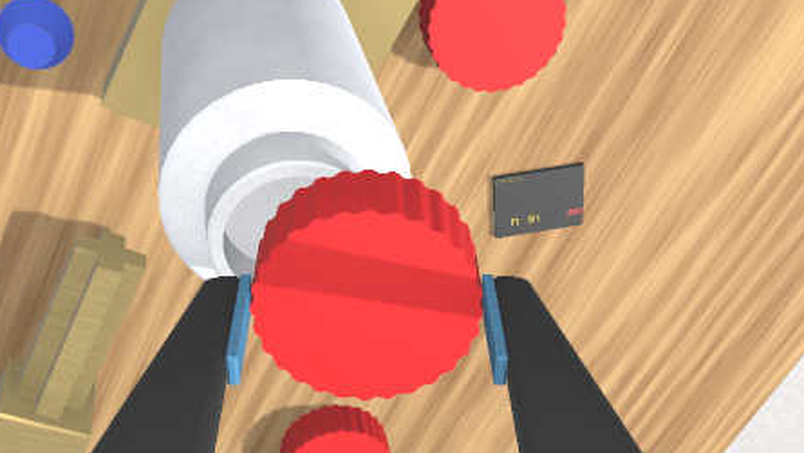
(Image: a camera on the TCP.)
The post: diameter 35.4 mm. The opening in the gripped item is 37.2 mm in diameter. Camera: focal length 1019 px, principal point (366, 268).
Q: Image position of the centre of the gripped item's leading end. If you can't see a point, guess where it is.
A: (366, 265)
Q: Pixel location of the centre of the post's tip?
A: (295, 240)
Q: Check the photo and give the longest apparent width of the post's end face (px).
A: 169
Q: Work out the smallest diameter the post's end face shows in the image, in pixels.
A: 143
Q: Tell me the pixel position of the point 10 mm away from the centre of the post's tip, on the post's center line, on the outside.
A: (300, 267)
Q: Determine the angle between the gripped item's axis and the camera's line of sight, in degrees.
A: 33
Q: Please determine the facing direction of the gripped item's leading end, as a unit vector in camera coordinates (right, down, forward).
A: [0.00, -0.55, 0.83]
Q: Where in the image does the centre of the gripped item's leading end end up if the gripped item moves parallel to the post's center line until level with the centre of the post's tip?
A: (358, 236)
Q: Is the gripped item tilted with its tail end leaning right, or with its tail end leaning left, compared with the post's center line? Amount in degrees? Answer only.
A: 9° left
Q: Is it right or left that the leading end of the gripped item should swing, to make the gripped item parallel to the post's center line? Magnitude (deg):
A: 9° left
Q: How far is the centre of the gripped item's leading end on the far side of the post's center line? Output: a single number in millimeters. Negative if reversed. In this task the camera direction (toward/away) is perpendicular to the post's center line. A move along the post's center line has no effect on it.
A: 2.4
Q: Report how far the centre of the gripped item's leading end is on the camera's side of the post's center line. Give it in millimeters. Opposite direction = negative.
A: -2.4
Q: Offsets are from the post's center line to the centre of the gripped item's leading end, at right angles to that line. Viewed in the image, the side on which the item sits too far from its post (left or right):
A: Right
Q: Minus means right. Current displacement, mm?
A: -12.5 mm
